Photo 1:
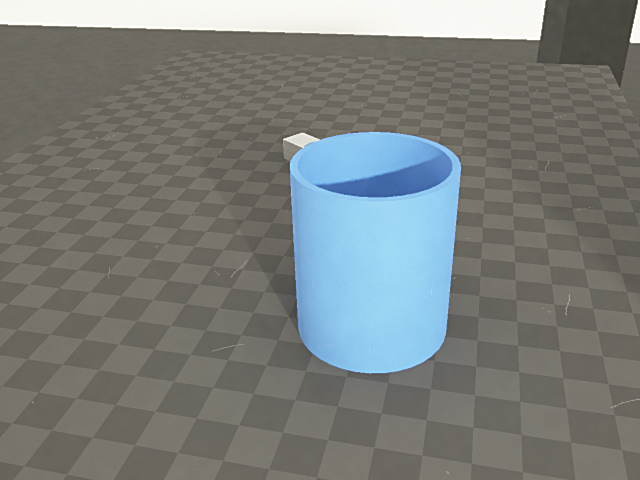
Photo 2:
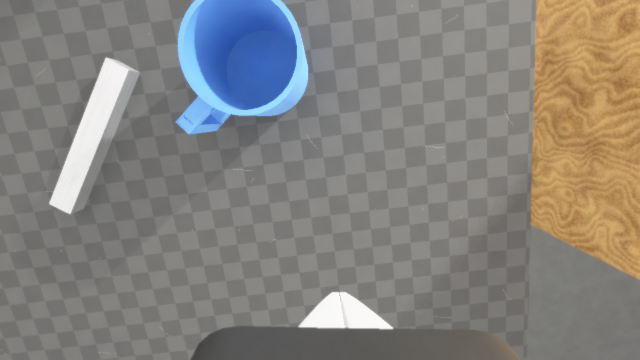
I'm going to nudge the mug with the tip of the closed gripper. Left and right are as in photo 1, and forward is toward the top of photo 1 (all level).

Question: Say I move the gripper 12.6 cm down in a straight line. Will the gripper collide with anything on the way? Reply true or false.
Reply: false
